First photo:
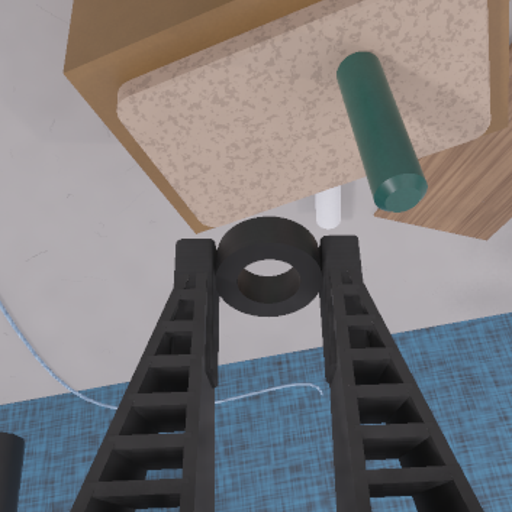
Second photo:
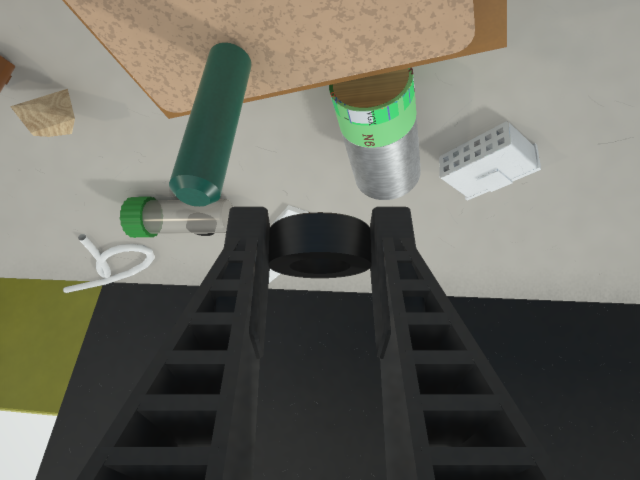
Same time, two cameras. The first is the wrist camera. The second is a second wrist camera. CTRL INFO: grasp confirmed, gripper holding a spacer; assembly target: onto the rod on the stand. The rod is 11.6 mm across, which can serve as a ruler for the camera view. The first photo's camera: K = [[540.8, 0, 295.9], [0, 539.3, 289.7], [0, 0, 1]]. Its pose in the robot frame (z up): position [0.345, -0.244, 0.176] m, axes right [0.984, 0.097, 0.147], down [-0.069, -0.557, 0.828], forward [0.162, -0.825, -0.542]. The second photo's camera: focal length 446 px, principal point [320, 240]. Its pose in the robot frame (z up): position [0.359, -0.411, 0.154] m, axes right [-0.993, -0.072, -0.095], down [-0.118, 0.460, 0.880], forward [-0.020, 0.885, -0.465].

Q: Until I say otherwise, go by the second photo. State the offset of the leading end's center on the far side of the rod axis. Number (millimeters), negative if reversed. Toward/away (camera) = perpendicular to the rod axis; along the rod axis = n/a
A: -10
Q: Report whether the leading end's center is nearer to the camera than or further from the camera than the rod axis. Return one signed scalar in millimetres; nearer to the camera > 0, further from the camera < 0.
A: 10
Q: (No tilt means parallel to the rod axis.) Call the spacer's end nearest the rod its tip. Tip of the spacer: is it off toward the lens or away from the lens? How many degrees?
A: Toward the lens, 8.3°
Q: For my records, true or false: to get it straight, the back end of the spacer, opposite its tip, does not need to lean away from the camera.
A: True
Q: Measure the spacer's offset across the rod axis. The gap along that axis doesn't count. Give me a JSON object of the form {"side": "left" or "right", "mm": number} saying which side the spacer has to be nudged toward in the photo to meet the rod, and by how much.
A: {"side": "left", "mm": 28}
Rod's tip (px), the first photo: [403, 200]
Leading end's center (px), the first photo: [268, 255]
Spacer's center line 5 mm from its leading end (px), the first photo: [268, 272]
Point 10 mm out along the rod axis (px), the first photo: [415, 237]
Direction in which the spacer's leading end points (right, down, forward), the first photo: [-0.06, -0.73, 0.68]
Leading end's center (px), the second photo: [319, 230]
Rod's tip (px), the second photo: [193, 197]
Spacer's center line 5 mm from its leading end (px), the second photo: [319, 253]
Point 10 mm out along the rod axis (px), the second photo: [182, 236]
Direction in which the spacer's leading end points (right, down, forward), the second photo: [0.00, -0.95, 0.31]
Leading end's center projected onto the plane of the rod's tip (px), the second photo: [323, 198]
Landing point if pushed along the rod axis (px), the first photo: [263, 225]
